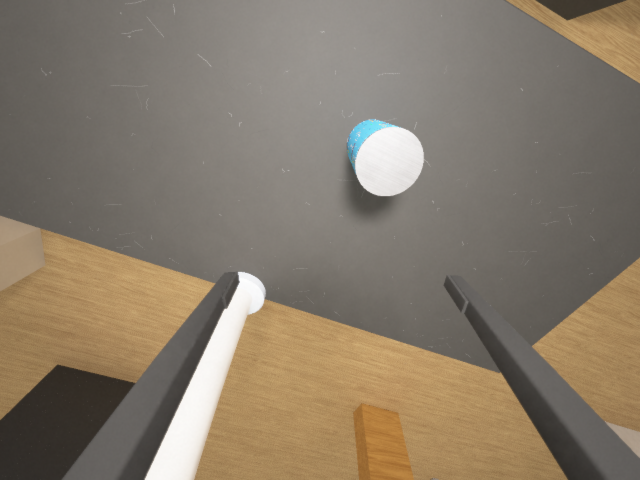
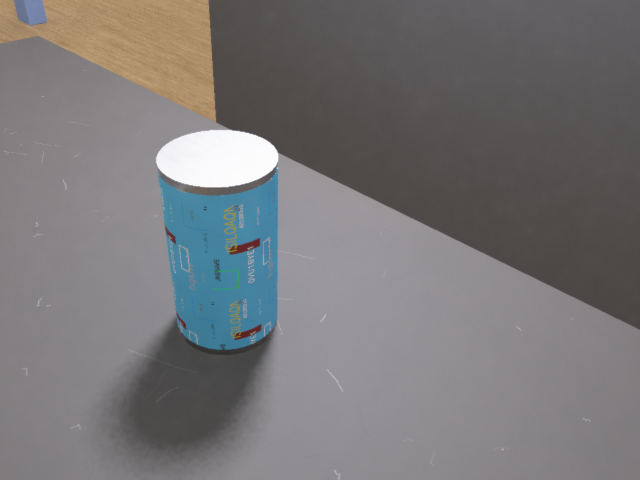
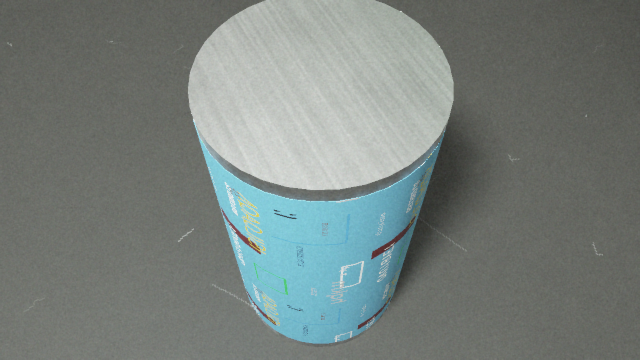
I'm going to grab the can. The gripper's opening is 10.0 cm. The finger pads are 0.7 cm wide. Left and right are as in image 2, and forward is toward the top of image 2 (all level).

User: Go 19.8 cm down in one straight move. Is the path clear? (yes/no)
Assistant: no
